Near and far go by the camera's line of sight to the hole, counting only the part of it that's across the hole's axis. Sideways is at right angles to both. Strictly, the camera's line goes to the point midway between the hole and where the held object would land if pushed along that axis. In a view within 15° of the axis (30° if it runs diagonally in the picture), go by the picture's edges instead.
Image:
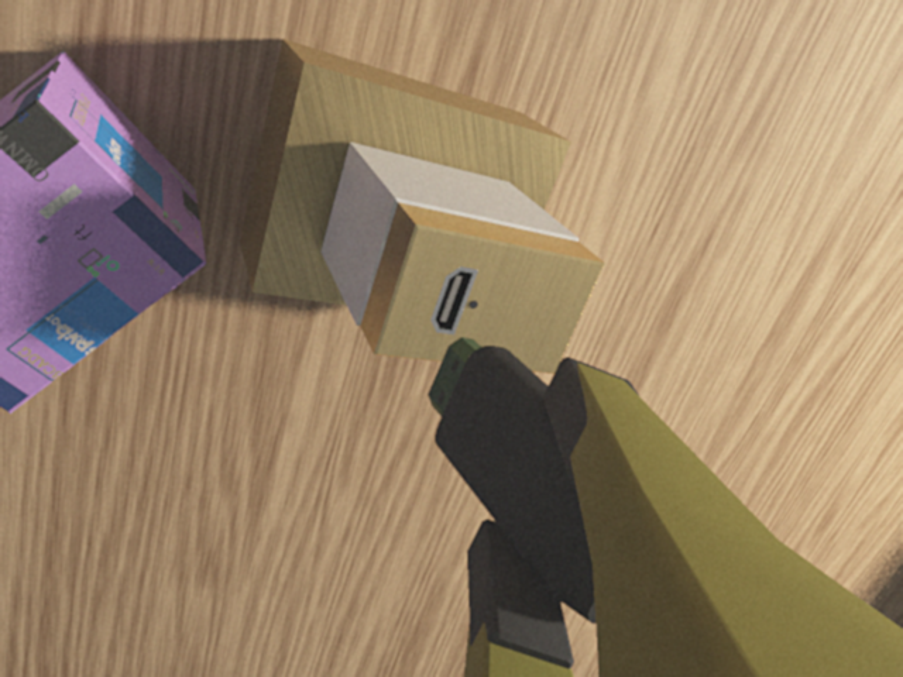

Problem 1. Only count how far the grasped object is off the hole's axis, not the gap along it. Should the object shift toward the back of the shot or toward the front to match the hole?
Toward the back
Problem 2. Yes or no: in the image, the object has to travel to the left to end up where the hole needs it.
No
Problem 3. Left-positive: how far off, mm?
8.6 mm
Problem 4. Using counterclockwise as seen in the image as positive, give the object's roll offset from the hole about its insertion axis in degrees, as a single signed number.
-6
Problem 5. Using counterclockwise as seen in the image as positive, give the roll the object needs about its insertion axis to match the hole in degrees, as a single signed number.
6
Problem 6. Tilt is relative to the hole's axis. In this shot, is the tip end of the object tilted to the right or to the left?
It's tilted to the left.
